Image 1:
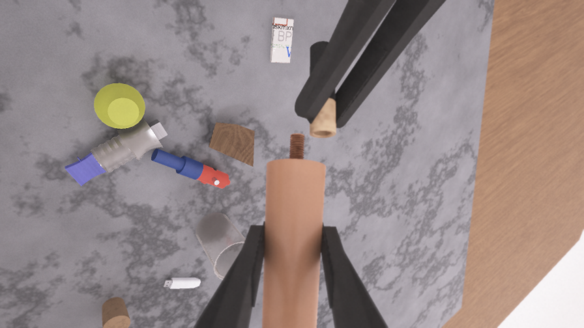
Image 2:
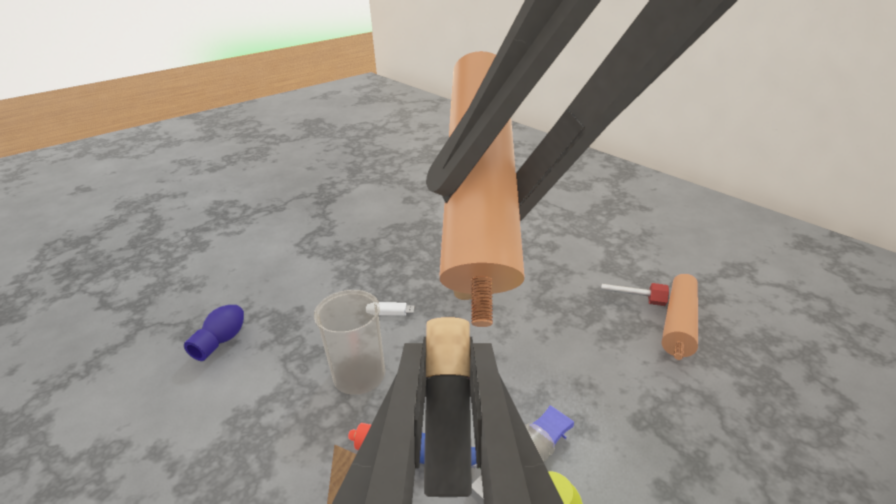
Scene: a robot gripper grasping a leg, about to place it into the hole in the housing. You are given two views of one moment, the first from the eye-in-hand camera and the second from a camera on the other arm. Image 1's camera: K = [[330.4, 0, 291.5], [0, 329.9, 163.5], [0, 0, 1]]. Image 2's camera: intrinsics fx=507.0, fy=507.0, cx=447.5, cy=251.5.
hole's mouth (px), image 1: (322, 134)
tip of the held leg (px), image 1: (297, 135)
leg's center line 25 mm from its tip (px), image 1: (294, 196)
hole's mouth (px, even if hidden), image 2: (448, 323)
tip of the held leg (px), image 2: (482, 324)
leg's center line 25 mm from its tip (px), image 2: (481, 240)
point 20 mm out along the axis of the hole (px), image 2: (448, 252)
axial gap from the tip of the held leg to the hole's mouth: 1.3 mm
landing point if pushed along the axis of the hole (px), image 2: (482, 328)
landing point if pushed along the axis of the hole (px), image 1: (297, 132)
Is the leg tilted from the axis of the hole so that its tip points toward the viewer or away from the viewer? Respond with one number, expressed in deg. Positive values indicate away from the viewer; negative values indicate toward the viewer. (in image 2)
-1.2
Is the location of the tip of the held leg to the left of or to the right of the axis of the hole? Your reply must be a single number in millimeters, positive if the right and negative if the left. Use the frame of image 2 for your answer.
8.9
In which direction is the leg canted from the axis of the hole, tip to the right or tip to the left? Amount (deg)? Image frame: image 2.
1.1° left
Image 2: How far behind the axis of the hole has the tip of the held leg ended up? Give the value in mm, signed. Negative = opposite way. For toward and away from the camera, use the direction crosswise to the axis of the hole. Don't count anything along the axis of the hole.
5.5
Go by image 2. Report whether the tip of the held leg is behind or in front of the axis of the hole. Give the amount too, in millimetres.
5.5 mm behind
